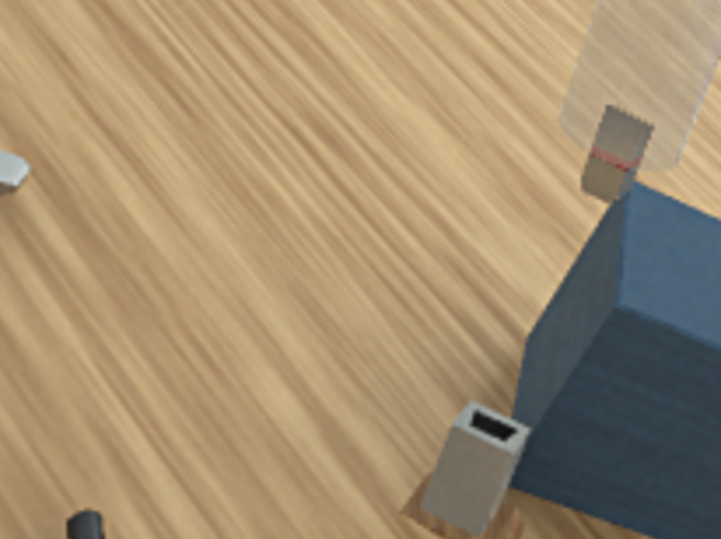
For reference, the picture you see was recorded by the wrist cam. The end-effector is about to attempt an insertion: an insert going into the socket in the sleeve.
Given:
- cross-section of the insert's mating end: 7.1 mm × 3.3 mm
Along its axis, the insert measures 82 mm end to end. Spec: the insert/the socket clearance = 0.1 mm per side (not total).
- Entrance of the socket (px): (492, 426)
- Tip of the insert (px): (598, 194)
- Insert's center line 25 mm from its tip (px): (656, 37)
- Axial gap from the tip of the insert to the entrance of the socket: 47 mm
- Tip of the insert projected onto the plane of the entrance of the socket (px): (495, 451)
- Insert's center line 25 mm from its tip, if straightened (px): (661, 37)
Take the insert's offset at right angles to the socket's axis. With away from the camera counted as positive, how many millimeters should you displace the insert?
5 mm
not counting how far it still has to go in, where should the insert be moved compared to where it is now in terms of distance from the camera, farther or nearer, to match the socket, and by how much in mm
farther, 5 mm
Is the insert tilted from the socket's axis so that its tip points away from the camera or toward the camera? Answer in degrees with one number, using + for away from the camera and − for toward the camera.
1
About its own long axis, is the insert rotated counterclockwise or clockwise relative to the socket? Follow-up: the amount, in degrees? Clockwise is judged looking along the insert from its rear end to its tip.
Clockwise, 3°
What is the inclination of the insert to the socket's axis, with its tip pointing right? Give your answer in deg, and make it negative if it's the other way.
2
